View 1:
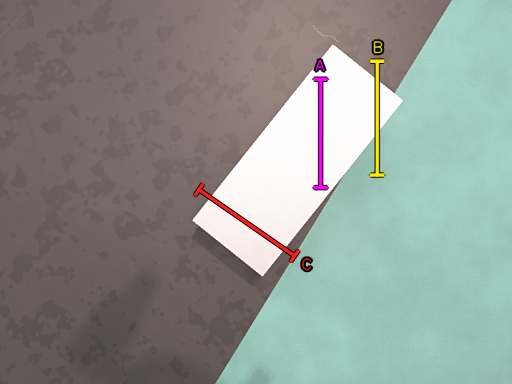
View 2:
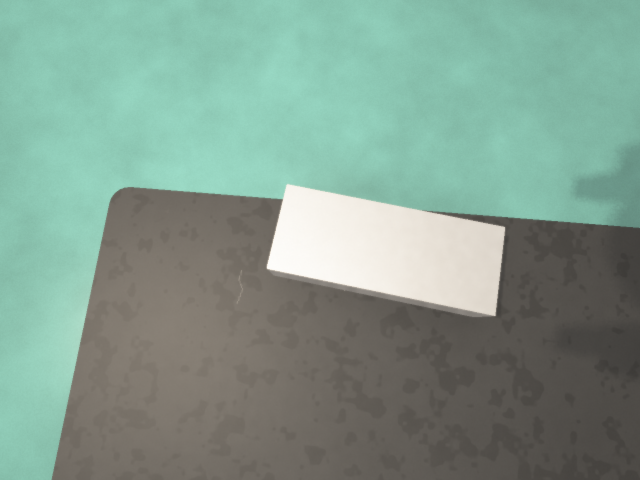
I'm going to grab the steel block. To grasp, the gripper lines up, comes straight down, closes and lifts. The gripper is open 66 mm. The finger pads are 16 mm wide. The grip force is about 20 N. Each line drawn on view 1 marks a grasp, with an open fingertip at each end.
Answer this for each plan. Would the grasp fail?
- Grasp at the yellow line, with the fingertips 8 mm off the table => Yes.
